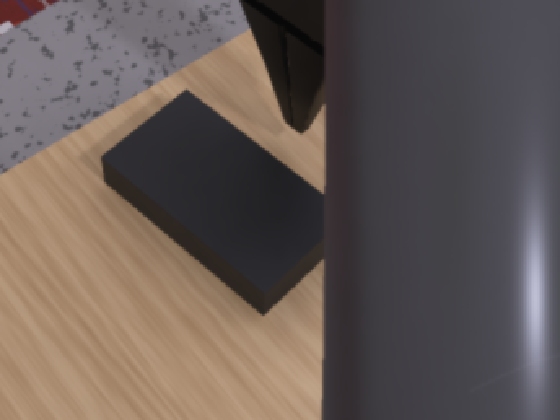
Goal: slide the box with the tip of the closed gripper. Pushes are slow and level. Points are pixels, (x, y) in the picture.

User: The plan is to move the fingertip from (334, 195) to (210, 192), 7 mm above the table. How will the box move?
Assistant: It slides along with almost no turn.
